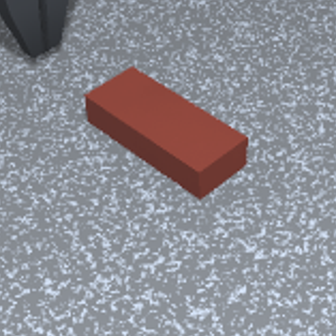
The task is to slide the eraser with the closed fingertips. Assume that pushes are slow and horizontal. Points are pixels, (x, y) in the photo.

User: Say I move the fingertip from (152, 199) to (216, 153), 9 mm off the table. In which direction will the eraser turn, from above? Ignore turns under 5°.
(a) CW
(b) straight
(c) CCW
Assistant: c
